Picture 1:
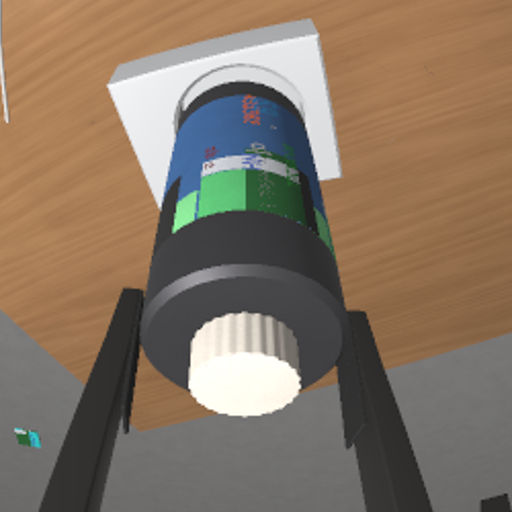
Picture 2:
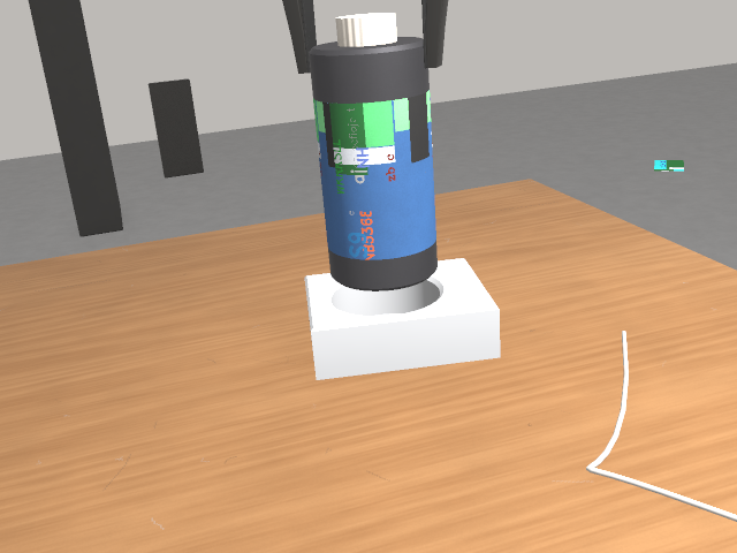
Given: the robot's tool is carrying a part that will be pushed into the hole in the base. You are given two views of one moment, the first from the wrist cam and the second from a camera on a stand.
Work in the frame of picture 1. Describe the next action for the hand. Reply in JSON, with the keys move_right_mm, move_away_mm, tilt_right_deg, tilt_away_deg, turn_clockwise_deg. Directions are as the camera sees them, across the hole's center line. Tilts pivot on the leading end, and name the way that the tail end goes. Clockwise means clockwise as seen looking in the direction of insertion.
{"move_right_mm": 0.2, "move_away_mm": 0.0, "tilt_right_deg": 0, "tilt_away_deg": 0, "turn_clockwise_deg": 0}
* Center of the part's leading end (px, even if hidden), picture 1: (241, 138)
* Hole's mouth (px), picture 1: (242, 127)
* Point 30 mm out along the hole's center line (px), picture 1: (242, 161)
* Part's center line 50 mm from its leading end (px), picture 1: (242, 206)
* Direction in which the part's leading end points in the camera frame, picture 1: [0.01, -0.75, 0.67]
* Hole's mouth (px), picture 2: (385, 291)
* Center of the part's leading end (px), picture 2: (384, 271)
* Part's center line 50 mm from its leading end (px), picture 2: (377, 176)
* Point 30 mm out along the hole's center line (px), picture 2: (381, 236)
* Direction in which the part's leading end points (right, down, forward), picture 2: [0.07, 0.93, 0.37]
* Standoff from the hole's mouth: 11 mm
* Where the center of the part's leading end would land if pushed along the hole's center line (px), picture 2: (385, 291)
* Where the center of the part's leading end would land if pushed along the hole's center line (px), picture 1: (241, 127)
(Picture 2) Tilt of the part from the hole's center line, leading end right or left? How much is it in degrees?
0 degrees
